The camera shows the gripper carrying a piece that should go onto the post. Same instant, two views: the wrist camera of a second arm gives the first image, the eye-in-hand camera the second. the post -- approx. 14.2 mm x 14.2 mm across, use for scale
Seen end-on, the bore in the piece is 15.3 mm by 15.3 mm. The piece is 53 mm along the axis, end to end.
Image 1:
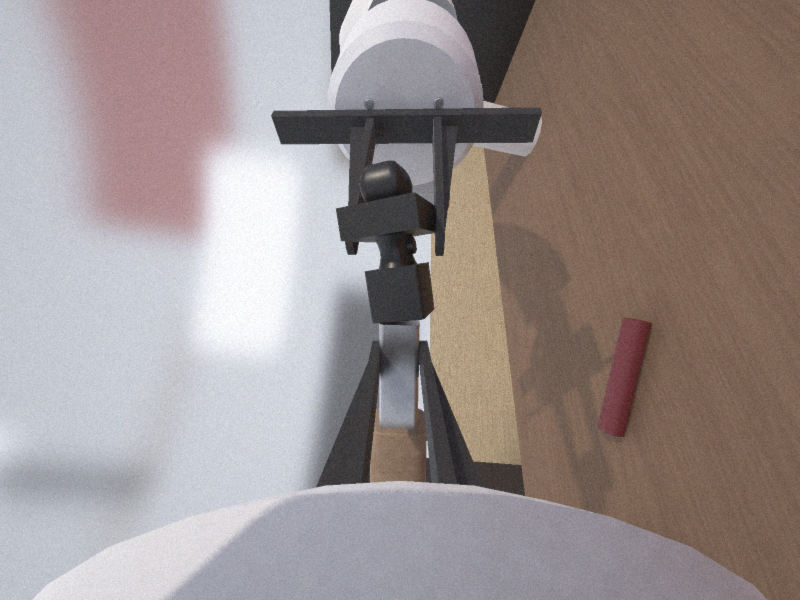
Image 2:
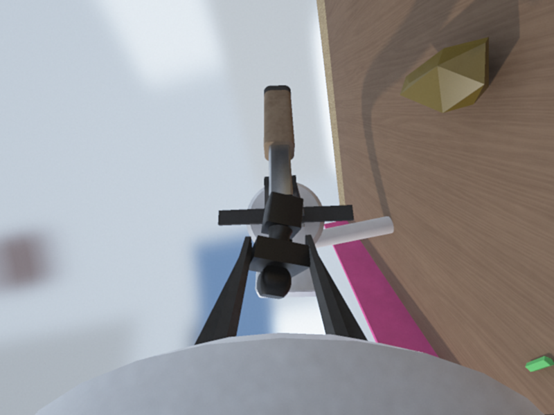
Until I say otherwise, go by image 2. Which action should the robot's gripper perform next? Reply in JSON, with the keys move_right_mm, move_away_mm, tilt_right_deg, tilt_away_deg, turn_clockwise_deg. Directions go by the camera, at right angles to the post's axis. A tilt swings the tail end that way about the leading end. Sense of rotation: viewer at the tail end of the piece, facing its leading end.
{"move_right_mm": -1.6, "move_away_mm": 0.8, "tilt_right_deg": 8, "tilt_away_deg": 1, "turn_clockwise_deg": -14}
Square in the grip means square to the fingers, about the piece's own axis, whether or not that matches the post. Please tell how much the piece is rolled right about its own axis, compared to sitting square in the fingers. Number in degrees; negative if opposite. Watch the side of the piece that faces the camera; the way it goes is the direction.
14
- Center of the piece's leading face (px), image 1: [404, 316]
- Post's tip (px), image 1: [400, 321]
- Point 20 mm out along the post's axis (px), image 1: [401, 266]
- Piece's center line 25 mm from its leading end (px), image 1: [395, 248]
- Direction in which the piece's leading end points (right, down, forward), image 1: [0.14, 0.98, 0.12]
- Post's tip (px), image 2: [281, 200]
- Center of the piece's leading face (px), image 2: [283, 202]
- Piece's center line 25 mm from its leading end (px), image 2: [278, 241]
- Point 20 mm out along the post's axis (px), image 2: [282, 231]
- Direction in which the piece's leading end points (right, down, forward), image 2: [0.12, -0.88, 0.47]
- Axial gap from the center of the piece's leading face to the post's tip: 1.7 mm
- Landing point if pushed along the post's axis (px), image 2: [283, 199]
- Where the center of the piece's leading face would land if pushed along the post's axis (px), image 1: [404, 320]
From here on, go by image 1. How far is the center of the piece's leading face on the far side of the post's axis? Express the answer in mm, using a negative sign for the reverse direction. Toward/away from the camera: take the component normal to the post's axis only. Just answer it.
0.8
